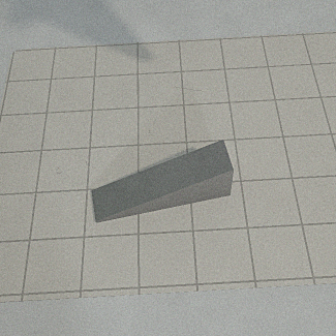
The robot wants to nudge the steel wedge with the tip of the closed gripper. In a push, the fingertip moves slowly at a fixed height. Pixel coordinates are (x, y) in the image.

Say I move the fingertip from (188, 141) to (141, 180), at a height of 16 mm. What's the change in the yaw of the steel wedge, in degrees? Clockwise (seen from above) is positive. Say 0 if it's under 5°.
-11
